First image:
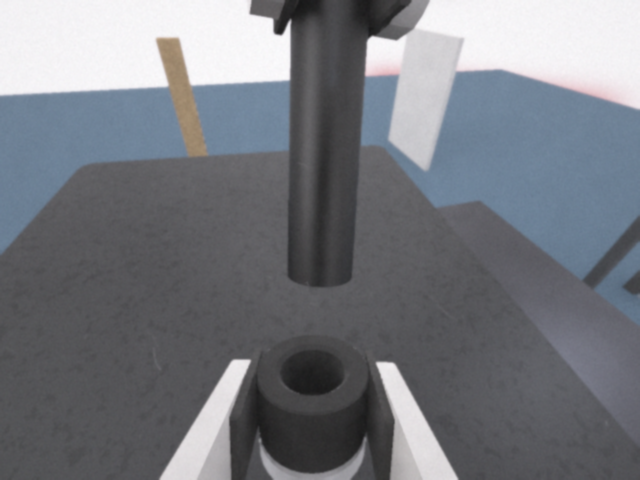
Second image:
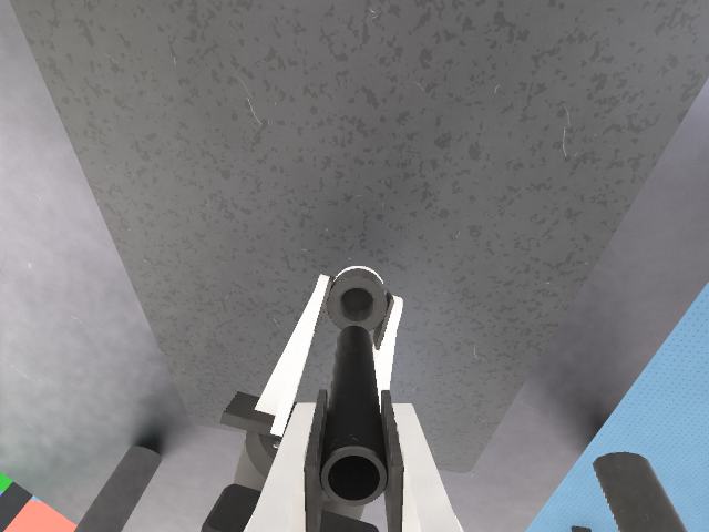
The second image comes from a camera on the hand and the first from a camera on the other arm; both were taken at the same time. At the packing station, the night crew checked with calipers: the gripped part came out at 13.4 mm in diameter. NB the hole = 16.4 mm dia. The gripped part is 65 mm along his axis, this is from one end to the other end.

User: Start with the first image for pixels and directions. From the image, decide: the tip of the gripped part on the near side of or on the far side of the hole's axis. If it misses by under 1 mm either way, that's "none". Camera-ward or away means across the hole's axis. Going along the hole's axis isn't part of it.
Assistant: Near side
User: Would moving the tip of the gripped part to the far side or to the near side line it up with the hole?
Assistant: Far side
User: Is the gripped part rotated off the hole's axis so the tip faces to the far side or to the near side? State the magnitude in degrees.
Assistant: Near side, 2 deg
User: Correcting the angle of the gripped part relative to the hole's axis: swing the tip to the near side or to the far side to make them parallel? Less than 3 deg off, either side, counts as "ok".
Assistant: ok
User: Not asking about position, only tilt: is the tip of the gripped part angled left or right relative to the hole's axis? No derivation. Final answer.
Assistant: Left
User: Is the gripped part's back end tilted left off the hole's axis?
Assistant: No
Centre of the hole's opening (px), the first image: (312, 366)
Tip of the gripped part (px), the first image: (319, 274)
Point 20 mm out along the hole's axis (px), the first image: (313, 294)
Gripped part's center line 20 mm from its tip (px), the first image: (323, 176)
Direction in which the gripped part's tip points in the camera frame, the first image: [-0.04, 0.97, 0.24]
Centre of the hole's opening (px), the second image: (356, 305)
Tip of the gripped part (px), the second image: (354, 341)
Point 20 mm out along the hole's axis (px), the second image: (355, 321)
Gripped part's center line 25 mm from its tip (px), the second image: (354, 374)
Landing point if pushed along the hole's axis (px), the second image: (356, 316)
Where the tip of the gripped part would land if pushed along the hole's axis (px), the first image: (318, 382)
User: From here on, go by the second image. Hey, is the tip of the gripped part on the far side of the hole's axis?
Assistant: Yes
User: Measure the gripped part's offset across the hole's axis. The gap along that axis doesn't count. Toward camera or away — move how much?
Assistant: 5.4 mm toward the camera.
